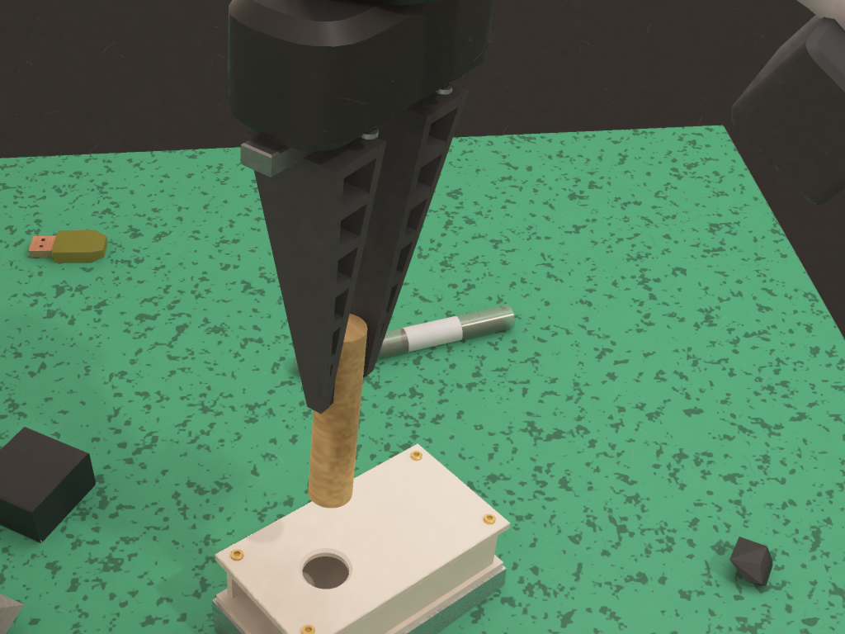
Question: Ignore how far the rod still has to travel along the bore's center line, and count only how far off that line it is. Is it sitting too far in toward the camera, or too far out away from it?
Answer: Too far in toward the camera
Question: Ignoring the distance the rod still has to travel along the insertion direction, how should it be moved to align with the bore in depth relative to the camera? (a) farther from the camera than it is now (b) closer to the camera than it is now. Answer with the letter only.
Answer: a
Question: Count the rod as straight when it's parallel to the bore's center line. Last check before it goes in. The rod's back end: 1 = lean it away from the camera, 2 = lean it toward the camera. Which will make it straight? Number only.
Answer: 2
